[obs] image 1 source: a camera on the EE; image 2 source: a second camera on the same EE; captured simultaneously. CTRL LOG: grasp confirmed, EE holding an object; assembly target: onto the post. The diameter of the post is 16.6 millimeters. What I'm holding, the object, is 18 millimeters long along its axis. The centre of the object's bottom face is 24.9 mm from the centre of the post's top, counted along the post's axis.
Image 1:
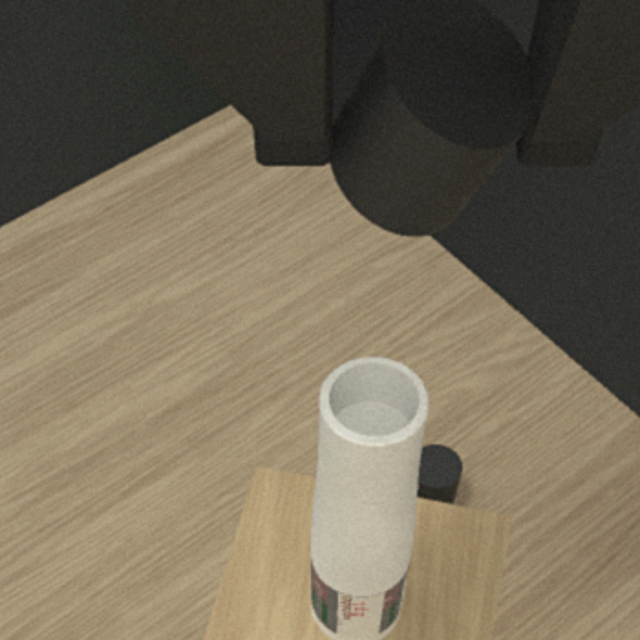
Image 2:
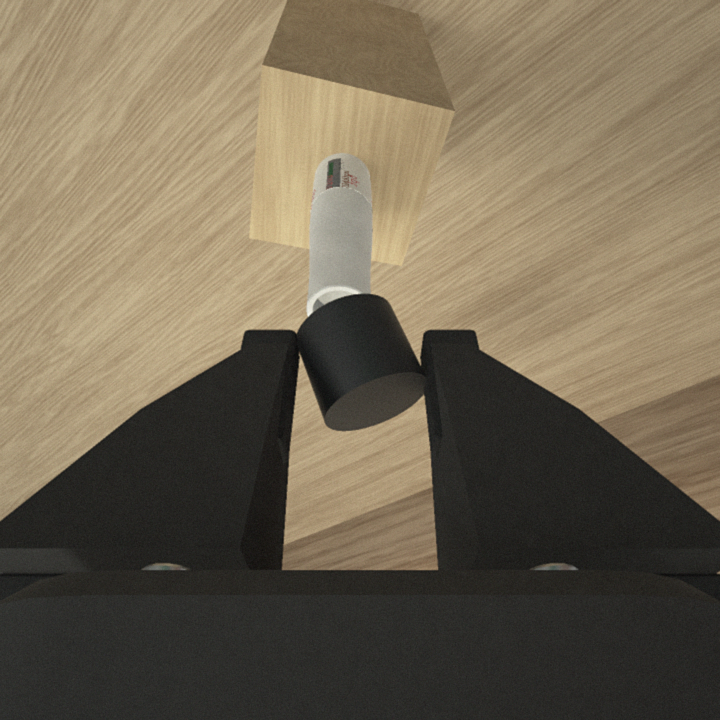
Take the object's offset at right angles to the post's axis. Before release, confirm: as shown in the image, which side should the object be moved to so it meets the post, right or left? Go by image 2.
Left
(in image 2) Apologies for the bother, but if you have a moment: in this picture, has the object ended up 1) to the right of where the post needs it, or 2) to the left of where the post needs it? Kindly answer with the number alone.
1
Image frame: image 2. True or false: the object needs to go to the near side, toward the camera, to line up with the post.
False
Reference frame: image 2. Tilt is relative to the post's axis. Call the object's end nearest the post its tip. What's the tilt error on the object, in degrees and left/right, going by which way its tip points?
20.3° left
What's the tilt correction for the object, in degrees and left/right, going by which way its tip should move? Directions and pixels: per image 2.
20.3° right
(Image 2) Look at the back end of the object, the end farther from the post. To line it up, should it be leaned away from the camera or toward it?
Toward it
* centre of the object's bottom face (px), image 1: (397, 168)
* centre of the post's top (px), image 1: (374, 399)
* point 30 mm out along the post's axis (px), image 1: (388, 235)
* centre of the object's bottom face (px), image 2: (344, 326)
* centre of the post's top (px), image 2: (339, 311)
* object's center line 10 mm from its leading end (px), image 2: (362, 368)
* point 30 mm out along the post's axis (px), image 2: (336, 404)
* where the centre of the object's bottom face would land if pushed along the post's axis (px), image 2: (345, 252)
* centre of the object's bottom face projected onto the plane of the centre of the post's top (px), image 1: (384, 308)
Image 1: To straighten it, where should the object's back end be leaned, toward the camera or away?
It should be leaned away from the camera.
